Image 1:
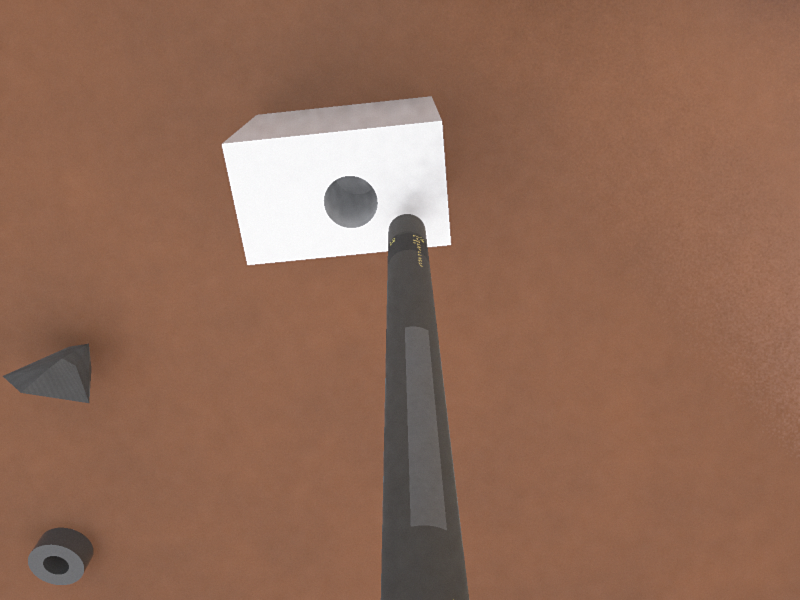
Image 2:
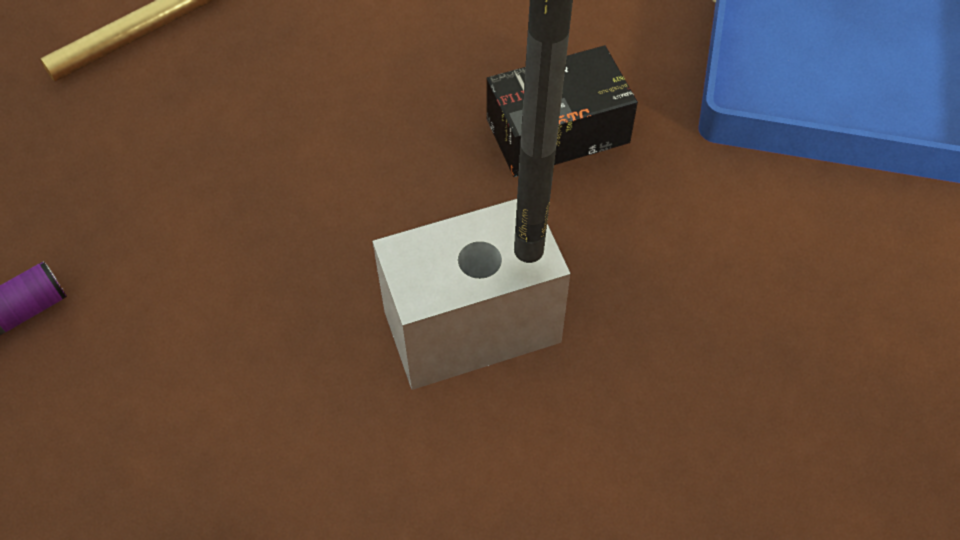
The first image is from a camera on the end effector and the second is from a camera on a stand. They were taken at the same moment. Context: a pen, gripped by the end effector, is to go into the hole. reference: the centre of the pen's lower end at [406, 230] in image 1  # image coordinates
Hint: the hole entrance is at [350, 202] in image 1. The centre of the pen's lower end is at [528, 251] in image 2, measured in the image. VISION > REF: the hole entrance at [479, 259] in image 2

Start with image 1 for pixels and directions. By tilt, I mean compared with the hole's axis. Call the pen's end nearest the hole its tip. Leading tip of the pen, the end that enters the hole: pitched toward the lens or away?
Toward the lens
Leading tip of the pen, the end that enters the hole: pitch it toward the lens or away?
Away
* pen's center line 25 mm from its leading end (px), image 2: [532, 206]
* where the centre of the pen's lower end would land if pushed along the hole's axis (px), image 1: [406, 221]
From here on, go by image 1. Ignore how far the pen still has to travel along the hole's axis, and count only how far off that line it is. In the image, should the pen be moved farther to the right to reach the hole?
No
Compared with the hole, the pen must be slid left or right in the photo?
Left
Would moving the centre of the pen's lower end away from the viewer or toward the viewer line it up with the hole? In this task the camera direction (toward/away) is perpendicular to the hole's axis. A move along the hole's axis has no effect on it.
toward
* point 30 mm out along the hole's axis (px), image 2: [479, 202]
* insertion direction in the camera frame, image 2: [0.01, 0.53, 0.85]
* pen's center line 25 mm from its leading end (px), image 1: [409, 274]
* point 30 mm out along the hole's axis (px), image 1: [342, 243]
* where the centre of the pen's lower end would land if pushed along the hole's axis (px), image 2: [528, 263]
